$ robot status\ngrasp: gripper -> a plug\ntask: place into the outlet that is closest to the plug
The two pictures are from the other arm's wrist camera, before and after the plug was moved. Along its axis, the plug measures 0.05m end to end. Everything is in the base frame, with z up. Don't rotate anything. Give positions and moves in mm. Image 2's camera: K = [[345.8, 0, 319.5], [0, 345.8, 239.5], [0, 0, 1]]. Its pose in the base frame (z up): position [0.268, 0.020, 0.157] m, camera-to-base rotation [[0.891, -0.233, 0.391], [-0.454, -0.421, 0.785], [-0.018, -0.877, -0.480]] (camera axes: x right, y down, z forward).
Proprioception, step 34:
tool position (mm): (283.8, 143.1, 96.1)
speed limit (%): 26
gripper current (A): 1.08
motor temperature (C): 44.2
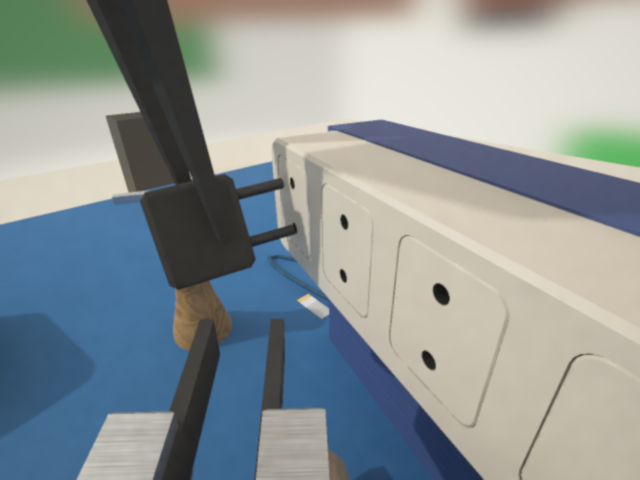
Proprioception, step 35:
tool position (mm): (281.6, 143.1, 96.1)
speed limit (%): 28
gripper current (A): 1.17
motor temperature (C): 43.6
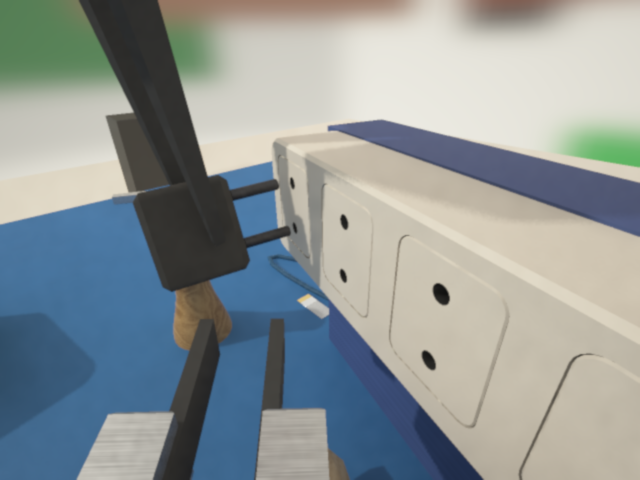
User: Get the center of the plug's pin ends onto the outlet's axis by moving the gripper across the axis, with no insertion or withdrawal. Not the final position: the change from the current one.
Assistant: (0.0, -2.7, 0.8)
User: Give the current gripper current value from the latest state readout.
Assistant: 1.17 A
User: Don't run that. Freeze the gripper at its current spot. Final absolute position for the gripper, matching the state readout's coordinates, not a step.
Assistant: (281.6, 143.1, 96.1)
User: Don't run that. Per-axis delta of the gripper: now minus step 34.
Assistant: (-2.2, 0.0, 0.0)
